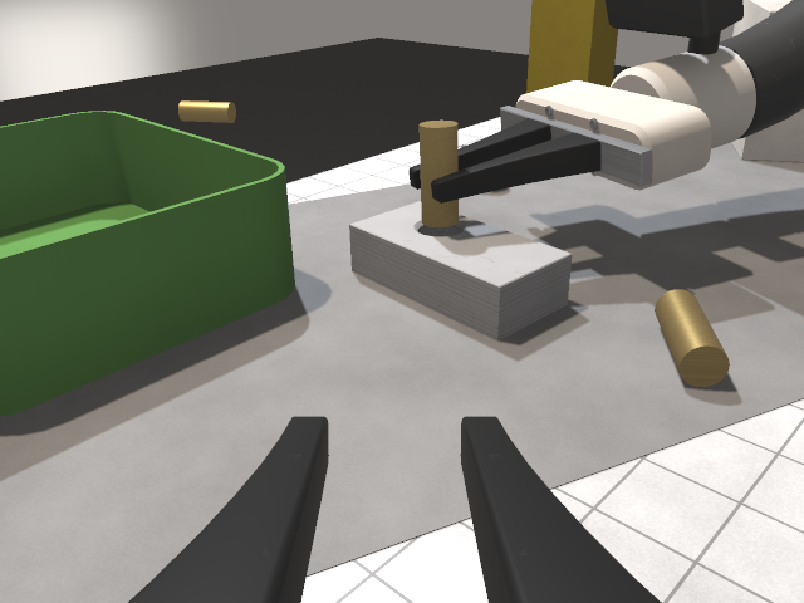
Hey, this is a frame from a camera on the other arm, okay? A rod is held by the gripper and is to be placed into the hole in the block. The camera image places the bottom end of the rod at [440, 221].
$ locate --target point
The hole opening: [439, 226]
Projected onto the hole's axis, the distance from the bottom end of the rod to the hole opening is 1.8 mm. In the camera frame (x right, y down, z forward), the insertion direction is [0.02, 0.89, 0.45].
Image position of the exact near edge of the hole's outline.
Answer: [439, 235]

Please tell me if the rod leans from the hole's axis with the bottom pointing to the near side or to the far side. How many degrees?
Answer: 3° to the near side

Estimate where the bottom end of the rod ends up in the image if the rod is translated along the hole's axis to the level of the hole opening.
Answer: [440, 225]

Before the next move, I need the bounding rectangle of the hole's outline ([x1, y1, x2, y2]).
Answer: [417, 218, 462, 235]

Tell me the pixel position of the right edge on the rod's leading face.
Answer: [458, 221]

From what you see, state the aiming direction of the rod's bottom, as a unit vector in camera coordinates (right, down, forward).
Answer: [0.04, 0.91, 0.41]
